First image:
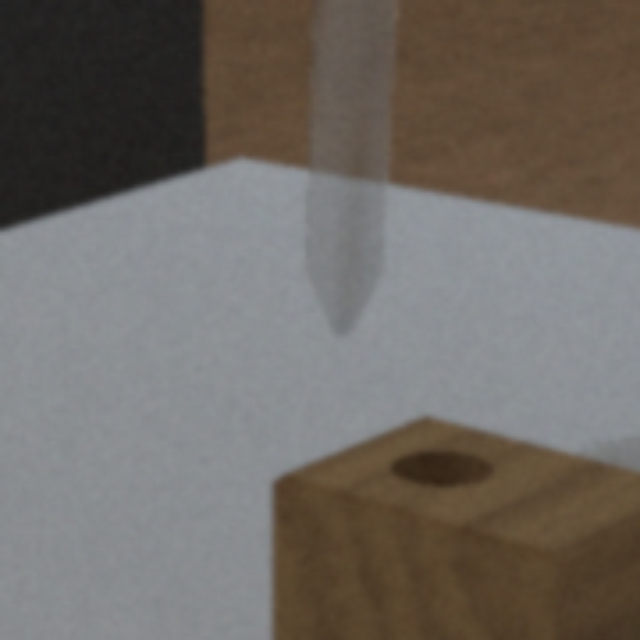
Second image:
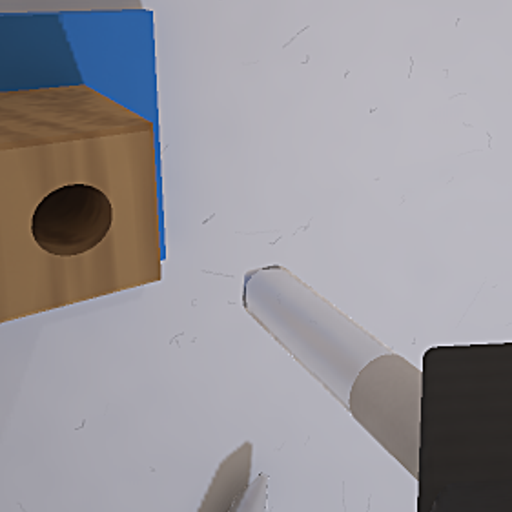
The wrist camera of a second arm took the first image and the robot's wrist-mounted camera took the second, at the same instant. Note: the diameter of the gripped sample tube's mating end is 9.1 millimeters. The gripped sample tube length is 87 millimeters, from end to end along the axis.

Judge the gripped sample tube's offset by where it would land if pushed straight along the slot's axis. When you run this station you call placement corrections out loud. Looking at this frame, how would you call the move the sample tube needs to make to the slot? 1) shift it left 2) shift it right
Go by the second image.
1
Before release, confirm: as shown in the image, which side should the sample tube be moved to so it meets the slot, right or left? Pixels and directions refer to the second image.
Left
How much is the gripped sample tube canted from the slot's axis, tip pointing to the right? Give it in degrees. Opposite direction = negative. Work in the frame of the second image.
+4
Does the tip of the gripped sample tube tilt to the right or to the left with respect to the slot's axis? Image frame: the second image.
right
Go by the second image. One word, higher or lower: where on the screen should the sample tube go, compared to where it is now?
higher
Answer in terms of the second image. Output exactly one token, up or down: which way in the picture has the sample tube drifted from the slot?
down
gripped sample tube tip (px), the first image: [341, 332]
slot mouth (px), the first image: [442, 468]
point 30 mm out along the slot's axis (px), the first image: [448, 200]
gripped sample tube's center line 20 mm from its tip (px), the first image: [348, 170]
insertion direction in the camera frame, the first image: [-0.01, 0.94, 0.34]
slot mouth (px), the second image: [73, 220]
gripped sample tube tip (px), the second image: [250, 276]
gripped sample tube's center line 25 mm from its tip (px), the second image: [316, 333]
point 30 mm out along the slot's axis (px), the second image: [140, 293]
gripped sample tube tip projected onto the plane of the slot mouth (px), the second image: [232, 261]
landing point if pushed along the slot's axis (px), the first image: [340, 391]
